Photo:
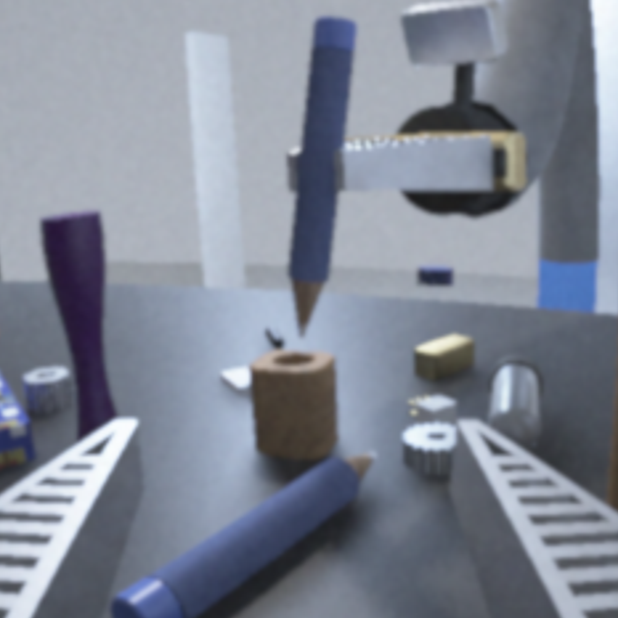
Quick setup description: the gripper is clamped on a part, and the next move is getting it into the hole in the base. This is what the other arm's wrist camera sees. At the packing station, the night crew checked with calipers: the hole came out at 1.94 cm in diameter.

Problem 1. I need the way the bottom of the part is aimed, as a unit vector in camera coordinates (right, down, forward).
[-0.10, 0.95, 0.30]
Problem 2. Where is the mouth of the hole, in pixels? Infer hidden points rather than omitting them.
(293, 359)
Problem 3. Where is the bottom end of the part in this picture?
(301, 338)
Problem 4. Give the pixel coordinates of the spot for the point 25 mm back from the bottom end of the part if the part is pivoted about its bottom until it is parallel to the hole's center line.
(298, 284)
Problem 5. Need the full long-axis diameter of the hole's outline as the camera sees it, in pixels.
41
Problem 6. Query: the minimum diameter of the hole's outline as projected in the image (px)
12
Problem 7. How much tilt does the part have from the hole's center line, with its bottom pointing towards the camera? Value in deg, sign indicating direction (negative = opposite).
0
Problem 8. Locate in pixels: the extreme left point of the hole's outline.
(273, 360)
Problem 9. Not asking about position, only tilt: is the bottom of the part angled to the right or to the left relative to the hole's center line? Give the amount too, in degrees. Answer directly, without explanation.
9° left
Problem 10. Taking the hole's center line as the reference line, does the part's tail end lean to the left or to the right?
right
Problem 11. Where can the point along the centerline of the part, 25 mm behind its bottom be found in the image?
(307, 285)
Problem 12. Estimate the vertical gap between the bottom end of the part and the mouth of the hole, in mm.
11.9
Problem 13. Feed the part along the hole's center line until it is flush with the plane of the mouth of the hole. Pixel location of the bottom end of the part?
(302, 362)
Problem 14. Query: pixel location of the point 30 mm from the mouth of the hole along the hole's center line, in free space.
(289, 297)
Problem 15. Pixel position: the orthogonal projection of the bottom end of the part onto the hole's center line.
(292, 335)
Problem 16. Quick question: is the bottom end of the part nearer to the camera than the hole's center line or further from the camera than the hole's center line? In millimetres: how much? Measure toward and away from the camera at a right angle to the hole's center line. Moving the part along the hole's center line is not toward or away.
Unclear from this view: somewhere between 13.0 mm nearer and 6.0 mm further. I'd look again from closer, or from another side.
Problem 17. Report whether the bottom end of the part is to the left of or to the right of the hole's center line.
right
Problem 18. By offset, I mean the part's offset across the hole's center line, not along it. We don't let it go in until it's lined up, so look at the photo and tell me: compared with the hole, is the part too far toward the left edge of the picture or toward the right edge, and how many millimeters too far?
Toward the right edge, 4.1 mm
